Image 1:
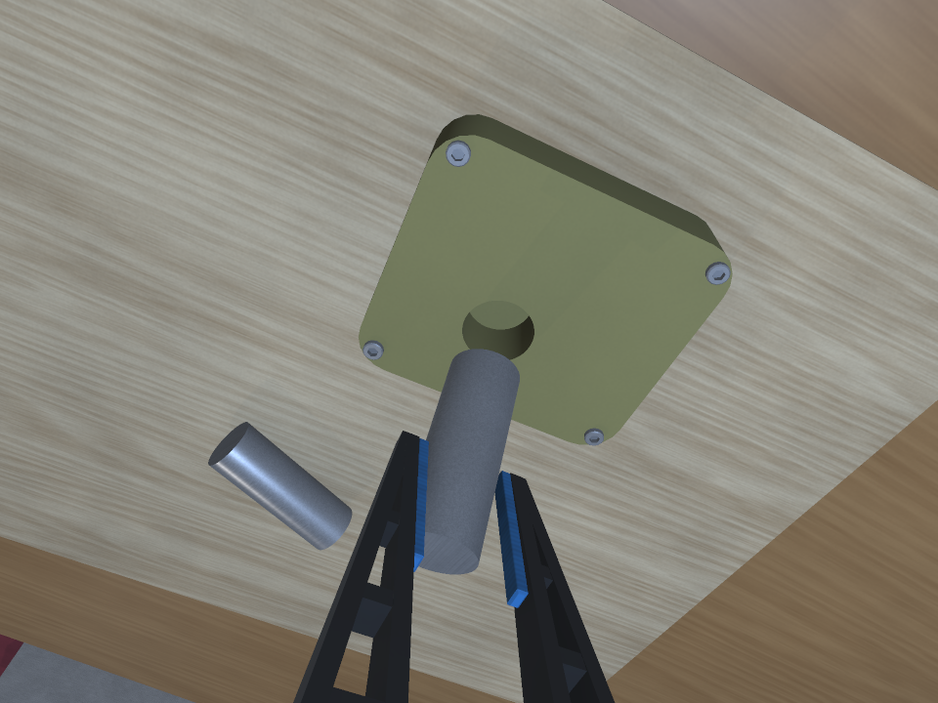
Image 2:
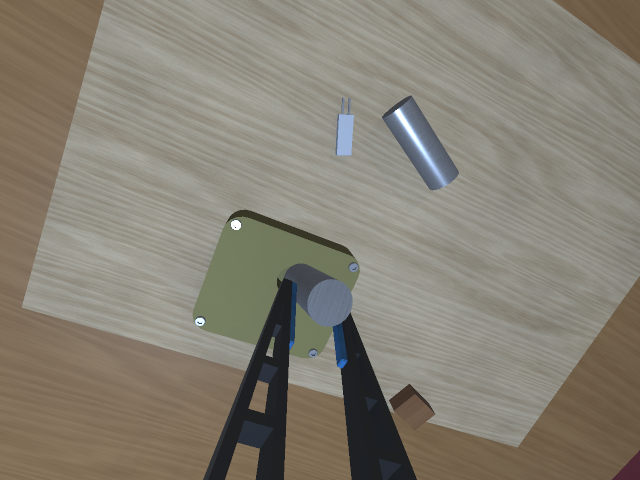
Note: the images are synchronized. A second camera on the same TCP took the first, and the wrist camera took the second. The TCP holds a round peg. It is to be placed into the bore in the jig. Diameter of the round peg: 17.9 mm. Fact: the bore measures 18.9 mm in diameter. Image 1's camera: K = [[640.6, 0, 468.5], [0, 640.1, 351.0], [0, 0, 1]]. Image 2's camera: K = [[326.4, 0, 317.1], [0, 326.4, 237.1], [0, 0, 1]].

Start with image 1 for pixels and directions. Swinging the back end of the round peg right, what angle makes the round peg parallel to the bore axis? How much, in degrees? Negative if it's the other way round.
8

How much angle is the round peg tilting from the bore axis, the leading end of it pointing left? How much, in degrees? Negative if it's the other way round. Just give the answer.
-8

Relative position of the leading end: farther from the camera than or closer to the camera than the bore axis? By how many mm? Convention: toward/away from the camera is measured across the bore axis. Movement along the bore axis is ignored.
Farther, 5.6 mm

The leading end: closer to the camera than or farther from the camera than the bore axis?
Farther

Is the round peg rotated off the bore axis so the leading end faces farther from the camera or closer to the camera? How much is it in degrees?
Closer, 14 degrees

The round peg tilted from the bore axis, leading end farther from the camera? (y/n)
No

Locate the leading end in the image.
(484, 373)

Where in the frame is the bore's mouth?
(498, 331)

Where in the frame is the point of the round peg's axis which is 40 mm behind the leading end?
(446, 514)

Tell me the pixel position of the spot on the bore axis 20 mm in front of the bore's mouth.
(495, 377)

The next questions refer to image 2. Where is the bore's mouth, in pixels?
(293, 281)

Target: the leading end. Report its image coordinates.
(300, 280)

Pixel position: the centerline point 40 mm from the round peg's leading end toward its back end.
(323, 297)

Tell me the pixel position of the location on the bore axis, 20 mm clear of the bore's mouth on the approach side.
(296, 298)

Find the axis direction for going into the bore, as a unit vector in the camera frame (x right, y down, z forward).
[-0.13, -0.28, 0.95]

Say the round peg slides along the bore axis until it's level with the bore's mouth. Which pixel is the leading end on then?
(298, 272)

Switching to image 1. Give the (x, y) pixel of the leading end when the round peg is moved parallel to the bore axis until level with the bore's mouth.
(487, 349)
